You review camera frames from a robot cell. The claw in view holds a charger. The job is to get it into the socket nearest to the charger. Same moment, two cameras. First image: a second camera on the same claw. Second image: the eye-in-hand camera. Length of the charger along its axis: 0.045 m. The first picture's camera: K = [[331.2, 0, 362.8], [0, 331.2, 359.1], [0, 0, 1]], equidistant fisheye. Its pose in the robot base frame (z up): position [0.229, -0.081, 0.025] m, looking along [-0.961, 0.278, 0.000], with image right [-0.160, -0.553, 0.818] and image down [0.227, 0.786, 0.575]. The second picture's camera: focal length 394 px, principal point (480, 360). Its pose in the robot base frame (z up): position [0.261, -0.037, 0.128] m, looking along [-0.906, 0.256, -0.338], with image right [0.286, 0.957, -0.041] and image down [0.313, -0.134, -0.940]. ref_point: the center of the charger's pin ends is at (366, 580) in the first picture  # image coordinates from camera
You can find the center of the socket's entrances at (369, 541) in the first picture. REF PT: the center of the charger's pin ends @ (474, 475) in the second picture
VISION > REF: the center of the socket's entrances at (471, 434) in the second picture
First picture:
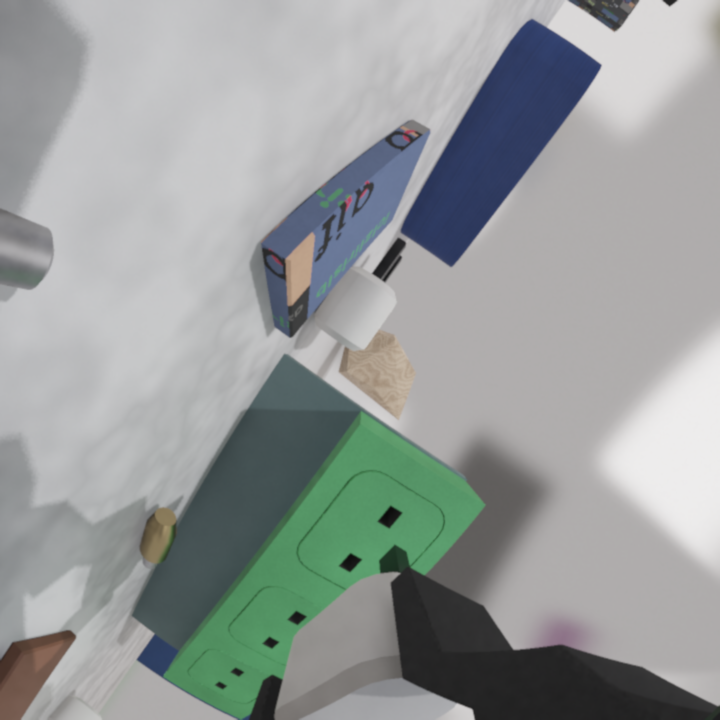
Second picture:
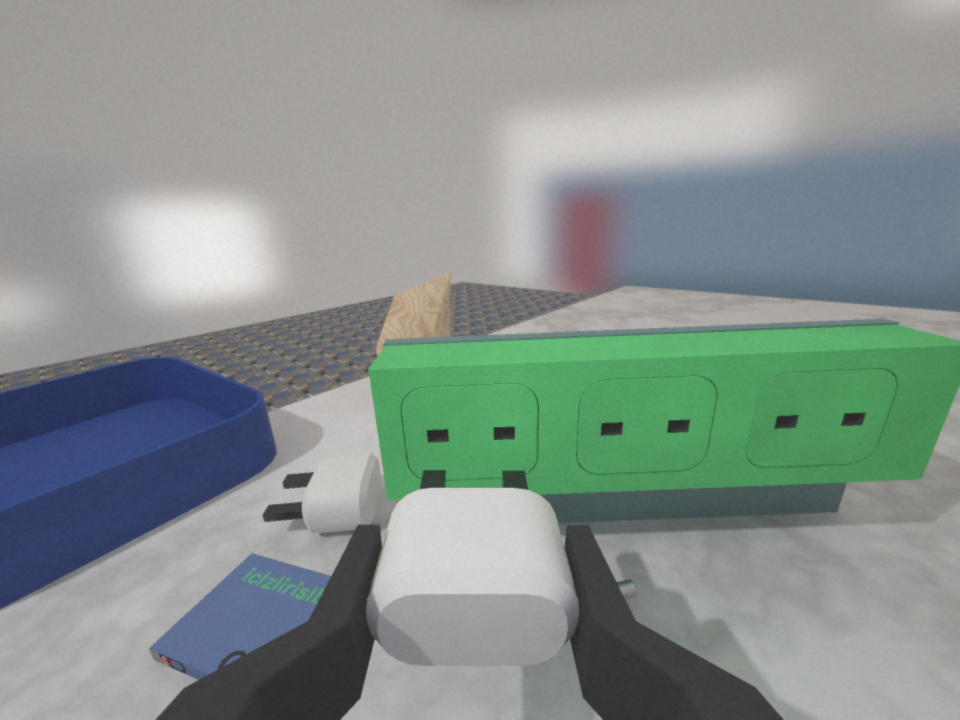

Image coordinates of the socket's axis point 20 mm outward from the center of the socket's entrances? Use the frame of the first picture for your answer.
(370, 577)

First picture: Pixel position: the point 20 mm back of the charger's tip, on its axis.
(366, 631)

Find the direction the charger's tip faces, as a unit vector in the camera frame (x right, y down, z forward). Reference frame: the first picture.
[0.00, 0.00, 1.00]

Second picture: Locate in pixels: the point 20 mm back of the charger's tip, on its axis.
(473, 527)

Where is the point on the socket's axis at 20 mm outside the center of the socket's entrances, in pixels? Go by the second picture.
(470, 471)

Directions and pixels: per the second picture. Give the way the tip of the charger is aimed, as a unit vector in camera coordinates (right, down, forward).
[-0.01, -0.34, 0.94]

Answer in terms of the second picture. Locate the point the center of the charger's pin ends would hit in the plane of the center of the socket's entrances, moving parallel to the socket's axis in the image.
(474, 436)

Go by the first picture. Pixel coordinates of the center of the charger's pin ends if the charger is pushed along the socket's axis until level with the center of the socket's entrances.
(365, 542)

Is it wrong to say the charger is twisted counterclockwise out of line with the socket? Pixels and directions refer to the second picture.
Yes

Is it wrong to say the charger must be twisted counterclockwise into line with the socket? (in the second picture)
No

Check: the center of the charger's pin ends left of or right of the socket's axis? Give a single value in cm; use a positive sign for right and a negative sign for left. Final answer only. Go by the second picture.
+0.11

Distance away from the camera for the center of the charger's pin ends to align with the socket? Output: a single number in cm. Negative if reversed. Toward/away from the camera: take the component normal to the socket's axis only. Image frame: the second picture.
-0.08
